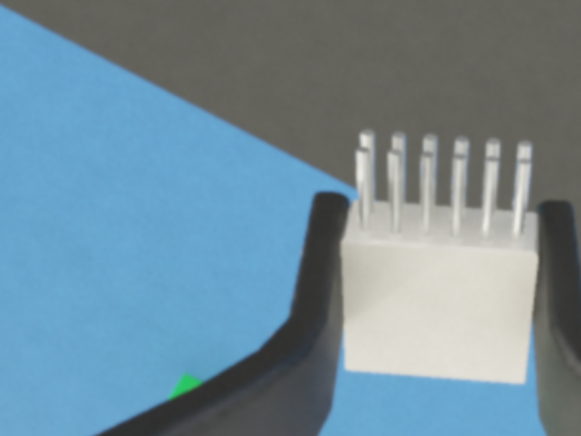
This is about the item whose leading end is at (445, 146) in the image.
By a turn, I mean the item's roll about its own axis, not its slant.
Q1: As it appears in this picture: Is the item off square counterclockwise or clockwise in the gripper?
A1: Clockwise
